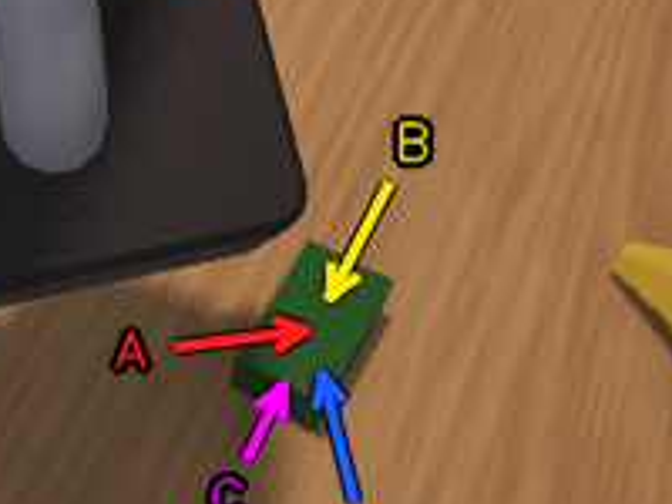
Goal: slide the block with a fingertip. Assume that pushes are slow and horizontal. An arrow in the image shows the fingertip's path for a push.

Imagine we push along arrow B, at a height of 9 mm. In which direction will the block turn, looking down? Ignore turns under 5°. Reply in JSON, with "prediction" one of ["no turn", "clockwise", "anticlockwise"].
{"prediction": "no turn"}
